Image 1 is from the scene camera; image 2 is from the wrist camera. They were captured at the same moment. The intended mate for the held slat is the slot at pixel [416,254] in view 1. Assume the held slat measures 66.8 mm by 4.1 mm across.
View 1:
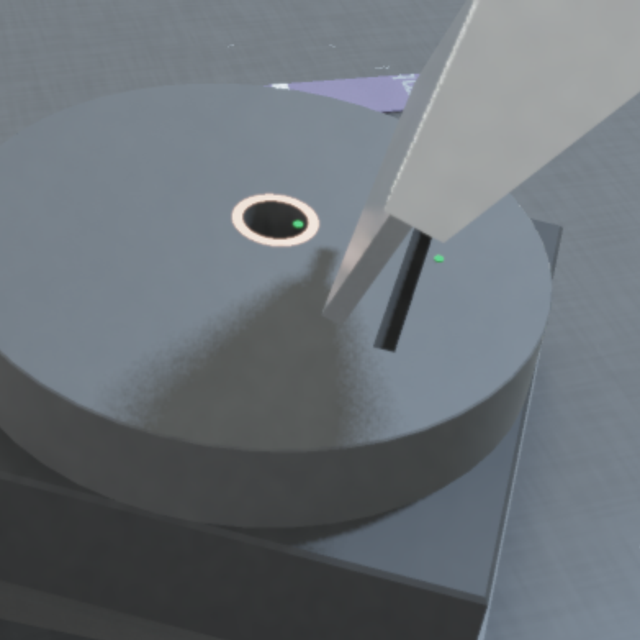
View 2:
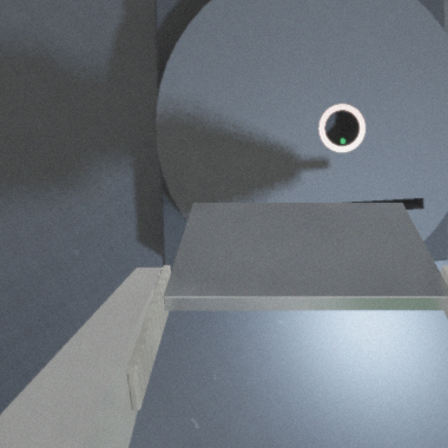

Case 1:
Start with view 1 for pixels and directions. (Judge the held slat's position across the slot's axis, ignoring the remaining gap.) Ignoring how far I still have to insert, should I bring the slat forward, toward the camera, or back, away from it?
I should bring it back.
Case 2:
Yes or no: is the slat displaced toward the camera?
Yes
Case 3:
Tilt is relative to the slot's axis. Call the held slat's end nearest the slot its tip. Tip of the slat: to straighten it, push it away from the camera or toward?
Toward
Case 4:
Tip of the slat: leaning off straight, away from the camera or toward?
Away
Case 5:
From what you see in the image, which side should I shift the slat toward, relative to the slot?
The right
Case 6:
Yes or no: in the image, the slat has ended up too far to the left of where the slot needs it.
Yes
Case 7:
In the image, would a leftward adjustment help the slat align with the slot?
No
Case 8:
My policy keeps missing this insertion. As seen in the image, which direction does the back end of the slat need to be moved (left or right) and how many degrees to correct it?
Left, 18 degrees
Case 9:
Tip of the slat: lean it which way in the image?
Right
